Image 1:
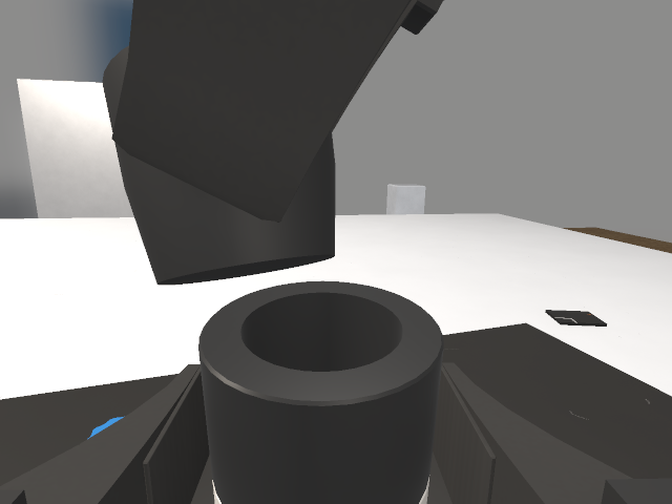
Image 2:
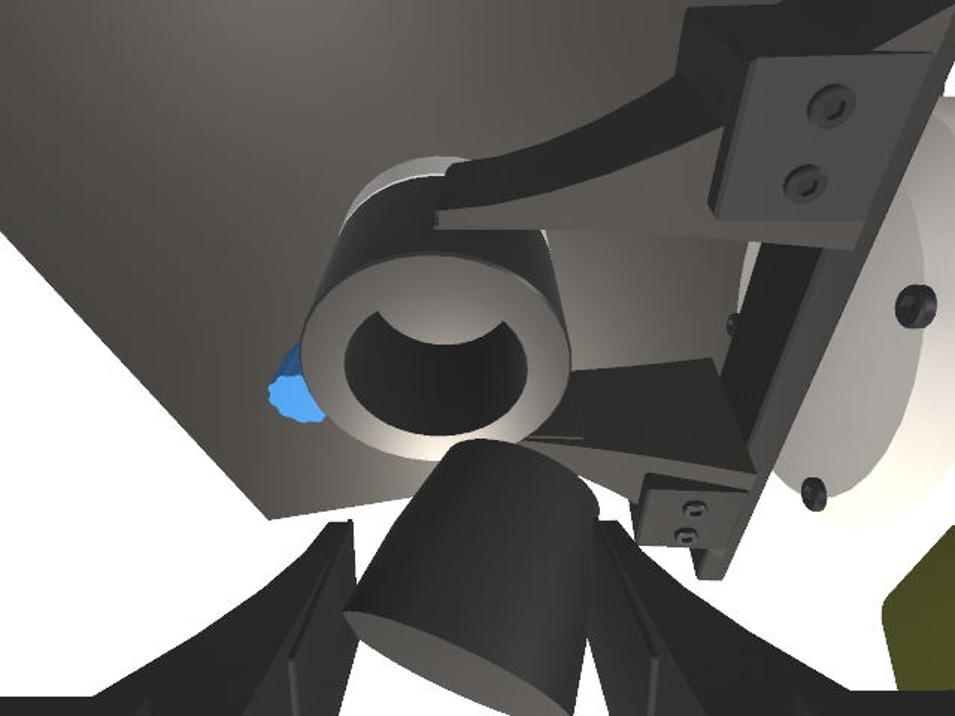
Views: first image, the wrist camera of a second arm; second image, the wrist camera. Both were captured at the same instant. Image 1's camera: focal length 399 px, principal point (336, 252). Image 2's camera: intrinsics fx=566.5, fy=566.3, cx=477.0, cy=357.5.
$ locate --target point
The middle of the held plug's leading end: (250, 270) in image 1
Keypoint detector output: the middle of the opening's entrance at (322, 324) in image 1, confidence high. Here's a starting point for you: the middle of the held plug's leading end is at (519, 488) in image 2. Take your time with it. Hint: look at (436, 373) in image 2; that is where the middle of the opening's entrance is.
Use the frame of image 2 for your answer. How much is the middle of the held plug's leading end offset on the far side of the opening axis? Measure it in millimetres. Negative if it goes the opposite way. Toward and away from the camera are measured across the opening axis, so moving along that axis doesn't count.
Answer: 9.1
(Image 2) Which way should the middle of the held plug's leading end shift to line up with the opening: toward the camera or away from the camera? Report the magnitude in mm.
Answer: 9.1 mm toward
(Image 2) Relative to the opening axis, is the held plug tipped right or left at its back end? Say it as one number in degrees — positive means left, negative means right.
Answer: 22
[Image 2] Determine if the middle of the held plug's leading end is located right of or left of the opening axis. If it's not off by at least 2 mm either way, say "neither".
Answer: right
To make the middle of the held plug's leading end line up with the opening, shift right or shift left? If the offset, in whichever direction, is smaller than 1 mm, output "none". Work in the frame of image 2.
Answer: left
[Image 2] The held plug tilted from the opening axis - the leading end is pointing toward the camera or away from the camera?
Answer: toward
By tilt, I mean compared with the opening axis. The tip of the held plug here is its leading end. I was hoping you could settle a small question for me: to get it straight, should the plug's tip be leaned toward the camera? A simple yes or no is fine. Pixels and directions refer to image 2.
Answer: No
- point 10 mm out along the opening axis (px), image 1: (322, 269)
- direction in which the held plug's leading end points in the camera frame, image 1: [0.17, 0.98, -0.08]
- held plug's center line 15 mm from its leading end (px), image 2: (480, 591)
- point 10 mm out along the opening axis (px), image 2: (432, 421)
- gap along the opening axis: 14.1 mm
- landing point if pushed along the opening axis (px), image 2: (513, 416)
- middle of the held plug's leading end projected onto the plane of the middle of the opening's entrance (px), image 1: (255, 363)
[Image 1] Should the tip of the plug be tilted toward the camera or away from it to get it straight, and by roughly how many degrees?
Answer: Away from the camera, 23°
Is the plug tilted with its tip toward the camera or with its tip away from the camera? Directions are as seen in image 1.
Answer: It's tilted 23° with its tip toward the camera.
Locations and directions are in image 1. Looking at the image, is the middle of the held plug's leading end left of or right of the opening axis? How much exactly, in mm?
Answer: 10.4 mm left
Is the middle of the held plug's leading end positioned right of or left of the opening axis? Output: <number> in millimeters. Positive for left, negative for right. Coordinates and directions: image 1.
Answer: 10.4
